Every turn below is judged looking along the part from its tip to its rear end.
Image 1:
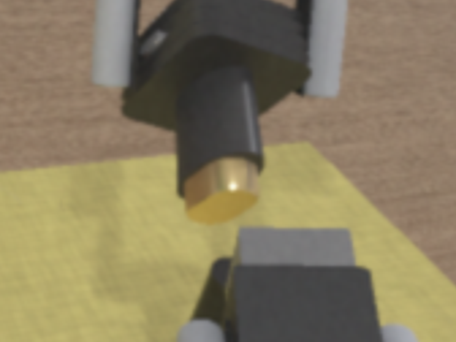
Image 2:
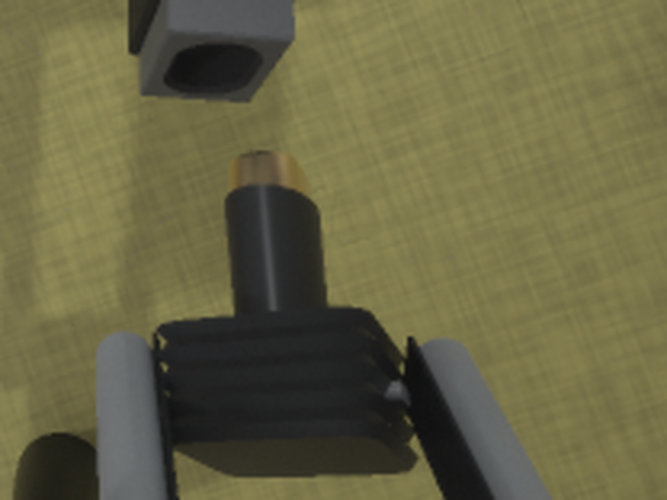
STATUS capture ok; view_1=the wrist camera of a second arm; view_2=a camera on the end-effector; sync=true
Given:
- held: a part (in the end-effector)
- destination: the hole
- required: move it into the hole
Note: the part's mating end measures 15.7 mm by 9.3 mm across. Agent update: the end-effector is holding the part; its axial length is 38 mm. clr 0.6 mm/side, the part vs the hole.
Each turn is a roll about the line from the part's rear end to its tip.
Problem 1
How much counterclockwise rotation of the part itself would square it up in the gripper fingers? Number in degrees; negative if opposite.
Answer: 24
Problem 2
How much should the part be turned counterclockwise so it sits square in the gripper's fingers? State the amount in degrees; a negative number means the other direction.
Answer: 24
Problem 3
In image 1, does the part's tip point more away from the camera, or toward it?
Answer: Toward
